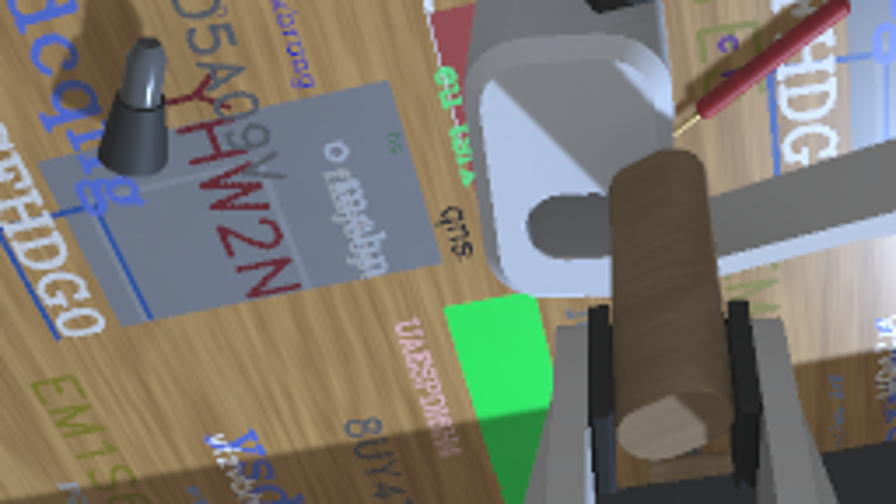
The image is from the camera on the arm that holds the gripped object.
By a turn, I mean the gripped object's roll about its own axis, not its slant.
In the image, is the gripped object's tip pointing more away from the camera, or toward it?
Away

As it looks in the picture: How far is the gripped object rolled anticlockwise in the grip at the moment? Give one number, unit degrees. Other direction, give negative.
28
